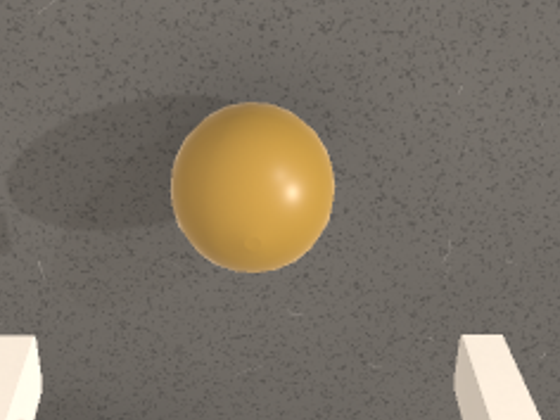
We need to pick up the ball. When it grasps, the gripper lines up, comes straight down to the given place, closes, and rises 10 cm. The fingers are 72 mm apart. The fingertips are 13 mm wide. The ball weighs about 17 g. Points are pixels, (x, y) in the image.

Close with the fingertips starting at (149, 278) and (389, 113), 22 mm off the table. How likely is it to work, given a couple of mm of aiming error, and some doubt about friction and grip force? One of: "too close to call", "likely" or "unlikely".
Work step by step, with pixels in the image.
Way in: clear.
The fingers overlap it by 16 mm from their tips.
Width at the pads: 36 mm
Once gripped, the pads press on it about 10° from head-on.
Weight: about 17 g
Center of mass: (252, 185), 3 mm horizontally from the middle of where it's gripped
The pads can hold that.
Answer: likely
